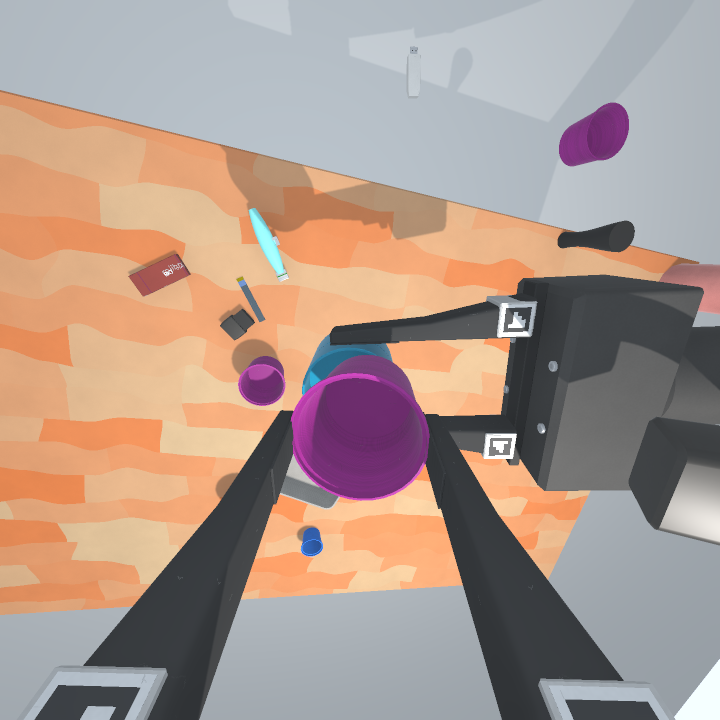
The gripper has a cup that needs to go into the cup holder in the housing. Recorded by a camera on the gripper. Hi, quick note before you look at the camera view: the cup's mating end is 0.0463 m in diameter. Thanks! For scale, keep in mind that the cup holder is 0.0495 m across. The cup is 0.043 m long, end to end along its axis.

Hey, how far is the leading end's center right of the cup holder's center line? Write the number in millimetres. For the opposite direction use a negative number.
9

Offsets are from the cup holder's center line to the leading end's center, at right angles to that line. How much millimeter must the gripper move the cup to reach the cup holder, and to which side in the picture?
9 mm to the left

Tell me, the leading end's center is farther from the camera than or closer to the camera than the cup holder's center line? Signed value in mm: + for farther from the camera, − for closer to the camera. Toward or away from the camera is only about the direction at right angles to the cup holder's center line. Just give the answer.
-1

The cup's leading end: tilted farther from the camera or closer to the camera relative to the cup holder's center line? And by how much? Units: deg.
Farther, 6°

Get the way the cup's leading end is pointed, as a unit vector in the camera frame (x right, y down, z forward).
[0.12, -0.26, 0.96]

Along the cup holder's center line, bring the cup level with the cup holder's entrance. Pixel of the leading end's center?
(368, 393)

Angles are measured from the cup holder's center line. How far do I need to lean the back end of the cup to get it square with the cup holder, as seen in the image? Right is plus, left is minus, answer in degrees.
6°

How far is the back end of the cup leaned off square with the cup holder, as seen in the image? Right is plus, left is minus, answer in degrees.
-6°

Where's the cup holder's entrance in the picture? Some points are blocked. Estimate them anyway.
(350, 394)

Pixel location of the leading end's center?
(368, 398)

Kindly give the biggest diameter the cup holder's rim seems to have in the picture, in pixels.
92 px

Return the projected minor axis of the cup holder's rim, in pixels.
82 px

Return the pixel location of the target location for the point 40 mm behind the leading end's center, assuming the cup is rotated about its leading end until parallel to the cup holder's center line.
(369, 445)

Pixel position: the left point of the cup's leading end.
(324, 394)
